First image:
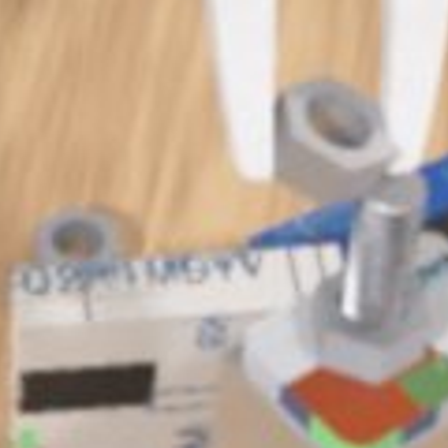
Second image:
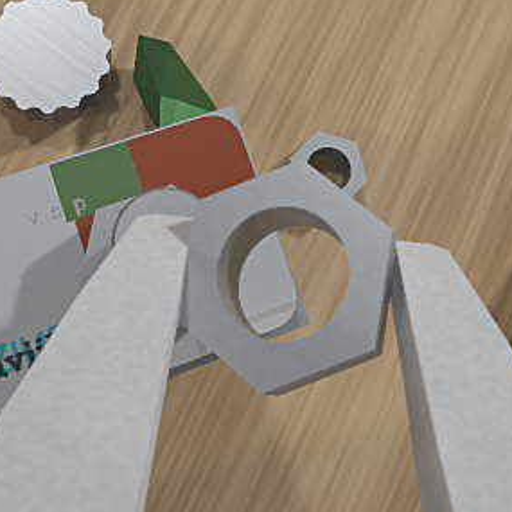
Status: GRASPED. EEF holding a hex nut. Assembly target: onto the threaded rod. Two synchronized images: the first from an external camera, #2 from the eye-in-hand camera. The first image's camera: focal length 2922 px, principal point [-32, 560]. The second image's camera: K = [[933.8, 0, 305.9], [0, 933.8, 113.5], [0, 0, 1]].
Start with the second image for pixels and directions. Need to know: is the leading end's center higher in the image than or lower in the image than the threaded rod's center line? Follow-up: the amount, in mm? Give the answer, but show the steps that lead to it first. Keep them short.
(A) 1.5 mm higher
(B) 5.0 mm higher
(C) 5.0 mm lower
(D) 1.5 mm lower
Leading end at [298, 286], threaded rod at [166, 240]
Gap along the axis ≈ 4.6 mm
Pushed straight on, it lands at [290, 288]
Its miss has a component of 46.7 px toward the bottom of the picture
Scale that way ≈ 9.34 px/mm
Offset = 46.7 / 9.34 = 5.0 mm
So: C

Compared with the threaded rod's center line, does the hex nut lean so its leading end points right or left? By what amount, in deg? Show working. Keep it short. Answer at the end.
Leading end at [298, 286]
10 mm back along its center line: [282, 272]
If it were straight, that would be at [317, 280]
The difference has a component of 33.7 px left
At about 10.46 px/mm, that's 33.7 / 10.46 = 3.2 mm
Its top leans asin(3.2 / 10) = 19° that way, so its leading end points right
So: 19° right

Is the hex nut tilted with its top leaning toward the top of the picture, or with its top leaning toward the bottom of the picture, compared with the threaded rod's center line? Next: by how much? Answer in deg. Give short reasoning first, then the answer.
Leading end at [298, 286]
10 mm back along its center line: [282, 272]
If it were straight, that would be at [317, 280]
The difference has a component of 8.0 px toward the top of the picture
At about 10.78 px/mm, that's 8.0 / 10.78 = 0.7 mm
Its top leans asin(0.7 / 10) = 4° that way, so its leading end points toward the bottom of the picture
So: 4° up

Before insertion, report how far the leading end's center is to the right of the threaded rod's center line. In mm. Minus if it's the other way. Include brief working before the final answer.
Leading end at [298, 286], threaded rod at [166, 240]
Gap along the axis ≈ 4.6 mm
Pushed straight on, it lands at [290, 288]
Its miss has a component of 125.4 px right
Scale that way ≈ 9.22 px/mm
Offset = 125.4 / 9.22 = 13.6 mm
So: 13.6
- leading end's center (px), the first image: [313, 161]
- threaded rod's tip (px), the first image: [394, 186]
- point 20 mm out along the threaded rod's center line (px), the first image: [409, 104]
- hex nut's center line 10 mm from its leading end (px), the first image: [338, 122]
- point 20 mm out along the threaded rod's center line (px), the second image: [176, 217]
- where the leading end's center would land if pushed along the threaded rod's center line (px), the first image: [310, 180]

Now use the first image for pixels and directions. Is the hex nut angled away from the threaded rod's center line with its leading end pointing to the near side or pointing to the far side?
near side

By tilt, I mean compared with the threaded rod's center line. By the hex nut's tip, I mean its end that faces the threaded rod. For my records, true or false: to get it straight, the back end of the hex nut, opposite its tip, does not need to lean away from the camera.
True
